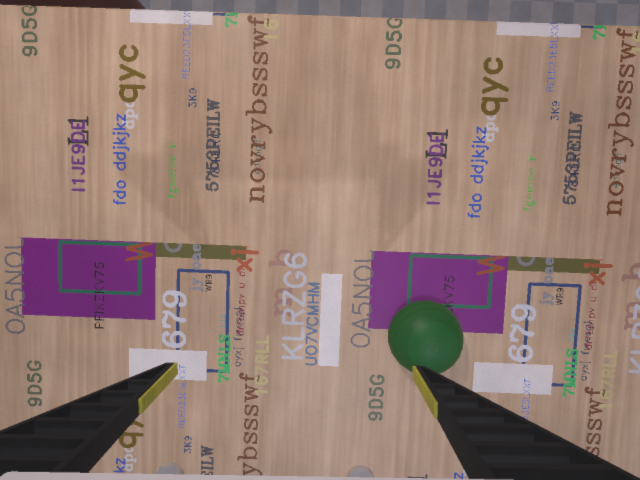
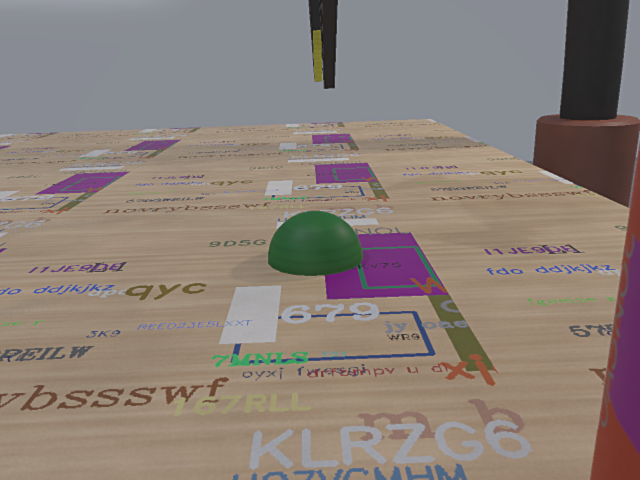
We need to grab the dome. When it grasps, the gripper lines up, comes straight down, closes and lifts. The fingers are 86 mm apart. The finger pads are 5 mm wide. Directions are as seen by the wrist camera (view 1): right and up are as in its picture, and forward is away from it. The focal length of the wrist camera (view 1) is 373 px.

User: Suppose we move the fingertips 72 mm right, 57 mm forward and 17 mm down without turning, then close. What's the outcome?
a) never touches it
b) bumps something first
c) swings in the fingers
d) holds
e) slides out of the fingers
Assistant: e

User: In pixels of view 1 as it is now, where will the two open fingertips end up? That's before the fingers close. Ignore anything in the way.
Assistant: (357, 364) and (523, 366)
